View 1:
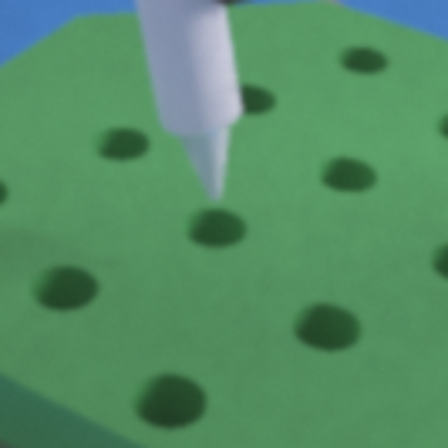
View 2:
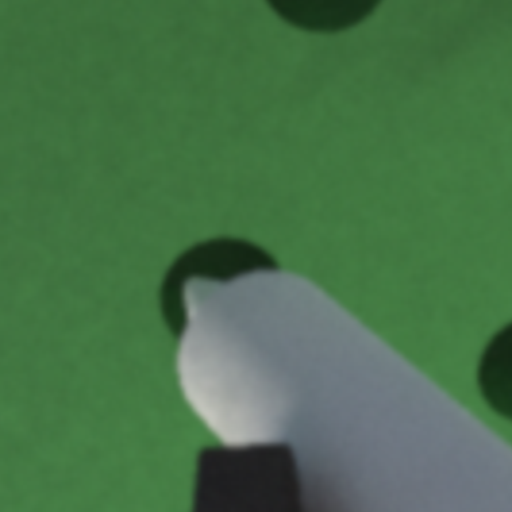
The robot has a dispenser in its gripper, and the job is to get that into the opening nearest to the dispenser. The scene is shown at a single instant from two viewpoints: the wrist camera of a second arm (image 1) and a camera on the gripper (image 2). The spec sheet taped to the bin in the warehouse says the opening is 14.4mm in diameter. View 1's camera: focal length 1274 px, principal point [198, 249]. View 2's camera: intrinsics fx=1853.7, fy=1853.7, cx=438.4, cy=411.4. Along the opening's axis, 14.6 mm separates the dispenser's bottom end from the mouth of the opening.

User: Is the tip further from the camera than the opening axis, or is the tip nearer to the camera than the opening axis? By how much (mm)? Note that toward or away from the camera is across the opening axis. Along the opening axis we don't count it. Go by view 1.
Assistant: 8.5 mm nearer
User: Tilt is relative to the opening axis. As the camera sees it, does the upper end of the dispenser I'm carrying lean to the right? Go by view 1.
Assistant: No
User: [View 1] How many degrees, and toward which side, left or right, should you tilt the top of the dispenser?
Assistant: 12.4 degrees, right
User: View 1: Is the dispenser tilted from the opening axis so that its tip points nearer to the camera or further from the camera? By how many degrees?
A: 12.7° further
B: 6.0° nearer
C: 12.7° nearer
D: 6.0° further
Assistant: B
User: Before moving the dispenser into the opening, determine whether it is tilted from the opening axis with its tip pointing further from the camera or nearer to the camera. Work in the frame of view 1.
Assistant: Nearer
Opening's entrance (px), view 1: [214, 227]
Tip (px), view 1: [215, 197]
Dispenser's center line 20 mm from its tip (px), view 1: [199, 112]
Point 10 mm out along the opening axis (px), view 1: [217, 191]
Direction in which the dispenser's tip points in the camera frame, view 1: [0.16, 0.84, 0.52]
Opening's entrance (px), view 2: [223, 297]
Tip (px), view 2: [194, 288]
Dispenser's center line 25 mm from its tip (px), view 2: [284, 374]
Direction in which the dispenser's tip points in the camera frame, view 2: [-0.44, -0.37, 0.82]
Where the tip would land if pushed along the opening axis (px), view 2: [181, 238]
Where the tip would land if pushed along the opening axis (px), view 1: [211, 251]
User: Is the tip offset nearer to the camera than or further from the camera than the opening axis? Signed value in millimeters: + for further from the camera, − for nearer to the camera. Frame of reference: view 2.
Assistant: -8.1
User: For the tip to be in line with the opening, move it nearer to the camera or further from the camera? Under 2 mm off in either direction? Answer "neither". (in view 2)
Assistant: Further
